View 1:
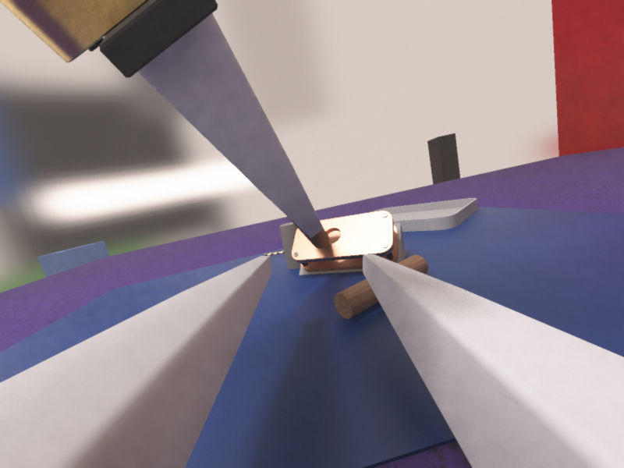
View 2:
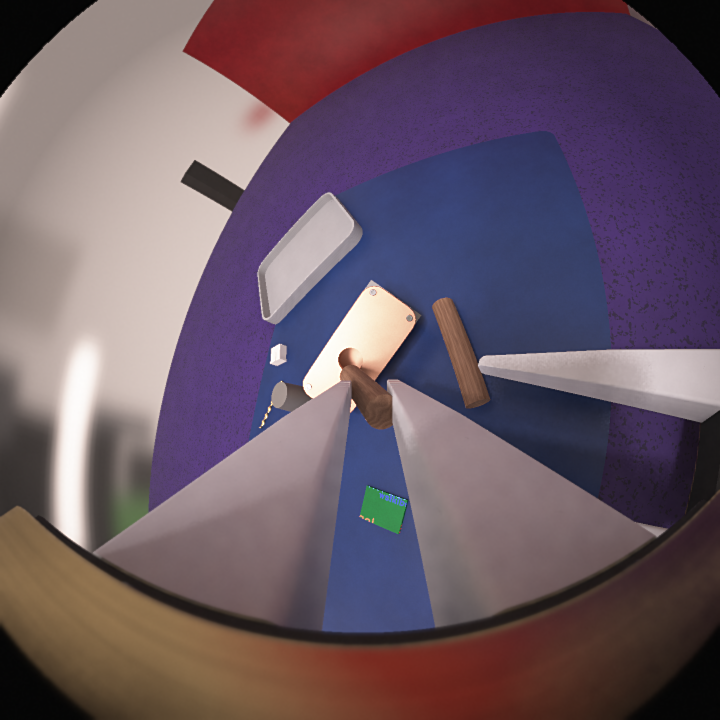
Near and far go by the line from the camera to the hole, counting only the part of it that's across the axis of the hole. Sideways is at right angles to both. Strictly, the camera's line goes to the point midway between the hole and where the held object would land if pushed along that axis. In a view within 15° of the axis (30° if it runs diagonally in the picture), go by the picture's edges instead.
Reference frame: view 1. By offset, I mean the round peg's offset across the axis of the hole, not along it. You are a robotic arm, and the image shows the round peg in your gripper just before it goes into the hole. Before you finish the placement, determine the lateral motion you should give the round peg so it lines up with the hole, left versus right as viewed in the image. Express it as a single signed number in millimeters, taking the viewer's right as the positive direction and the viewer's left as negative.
+9.4 mm

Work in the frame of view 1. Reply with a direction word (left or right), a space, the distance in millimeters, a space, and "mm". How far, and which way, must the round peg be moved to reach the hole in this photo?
right 9.4 mm

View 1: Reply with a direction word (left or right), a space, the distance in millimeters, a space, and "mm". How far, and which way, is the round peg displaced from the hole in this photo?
left 9.4 mm

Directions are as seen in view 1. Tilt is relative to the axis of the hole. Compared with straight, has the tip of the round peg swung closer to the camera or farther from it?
farther

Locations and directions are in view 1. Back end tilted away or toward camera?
toward

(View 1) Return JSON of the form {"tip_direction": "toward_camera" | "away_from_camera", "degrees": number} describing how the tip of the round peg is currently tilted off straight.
{"tip_direction": "away_from_camera", "degrees": 17}
